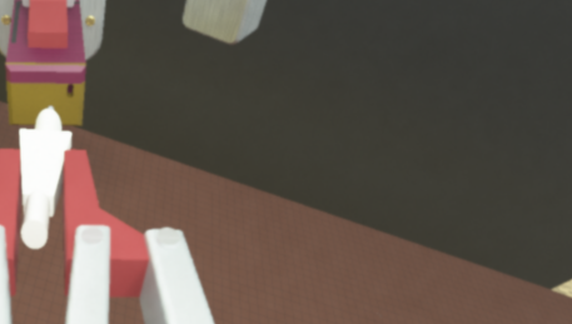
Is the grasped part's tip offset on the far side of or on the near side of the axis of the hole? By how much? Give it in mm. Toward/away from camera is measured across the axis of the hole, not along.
4 mm to the near side

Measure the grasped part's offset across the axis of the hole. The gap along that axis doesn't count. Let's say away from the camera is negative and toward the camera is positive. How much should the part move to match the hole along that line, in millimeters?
-4 mm

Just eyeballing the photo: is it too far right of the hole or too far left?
It's too far left.

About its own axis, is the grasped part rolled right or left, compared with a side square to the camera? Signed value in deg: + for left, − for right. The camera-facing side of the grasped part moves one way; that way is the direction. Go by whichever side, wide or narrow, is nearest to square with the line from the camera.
6
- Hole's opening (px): [70, 90]
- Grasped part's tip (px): [50, 112]
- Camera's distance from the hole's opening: 16.5 cm
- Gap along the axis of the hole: 18 mm
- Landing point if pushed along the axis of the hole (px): [50, 79]
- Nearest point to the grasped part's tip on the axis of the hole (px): [71, 123]
